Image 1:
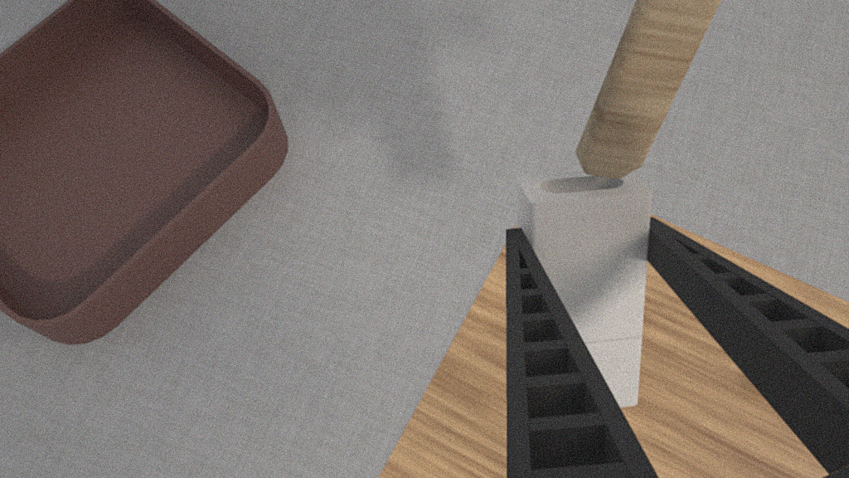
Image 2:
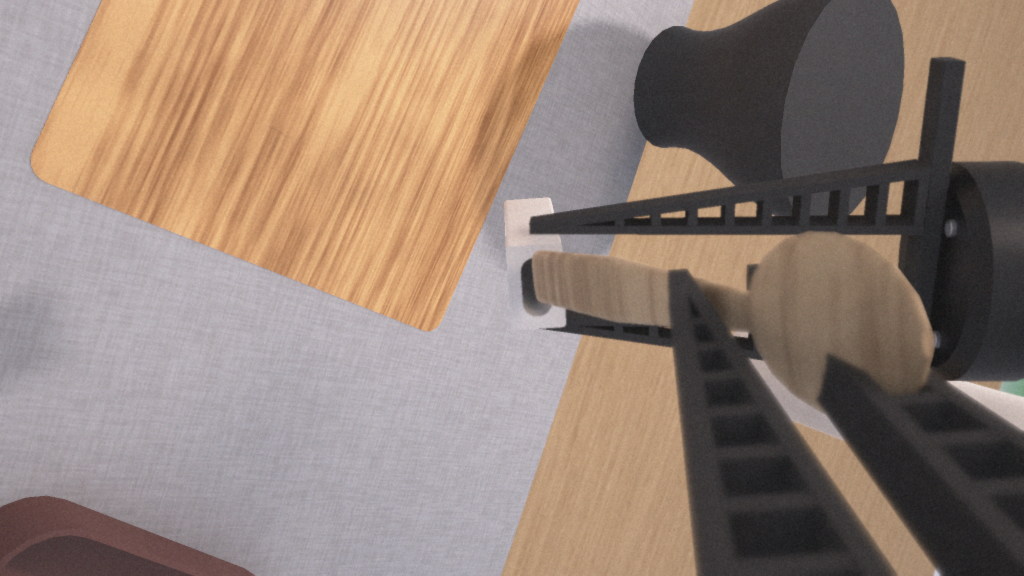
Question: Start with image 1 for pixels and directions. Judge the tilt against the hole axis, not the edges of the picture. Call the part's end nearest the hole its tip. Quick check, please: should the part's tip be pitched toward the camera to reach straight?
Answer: Yes
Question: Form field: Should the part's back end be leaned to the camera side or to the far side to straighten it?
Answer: The back end should be leaned 12° to the far side.
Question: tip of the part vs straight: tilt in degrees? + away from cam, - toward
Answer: +12°
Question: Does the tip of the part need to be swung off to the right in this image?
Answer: Yes.
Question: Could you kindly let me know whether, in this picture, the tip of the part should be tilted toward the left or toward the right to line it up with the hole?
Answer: The tip should be tilted toward the right.
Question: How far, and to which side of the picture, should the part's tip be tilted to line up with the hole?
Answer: 18° to the right
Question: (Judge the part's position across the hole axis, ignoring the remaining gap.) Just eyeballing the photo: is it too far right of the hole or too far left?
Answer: It's too far right.
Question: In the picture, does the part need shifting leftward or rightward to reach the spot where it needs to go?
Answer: It needs shifting leftward.
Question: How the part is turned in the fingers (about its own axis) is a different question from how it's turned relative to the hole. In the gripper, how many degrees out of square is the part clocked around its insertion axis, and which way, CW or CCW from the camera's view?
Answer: 2° CCW
